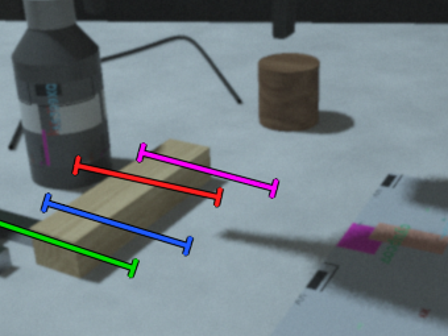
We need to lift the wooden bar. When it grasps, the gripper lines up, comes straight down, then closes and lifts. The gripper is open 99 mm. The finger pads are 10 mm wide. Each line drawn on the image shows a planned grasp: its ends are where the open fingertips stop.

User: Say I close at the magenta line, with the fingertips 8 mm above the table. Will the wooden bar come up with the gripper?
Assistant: Yes
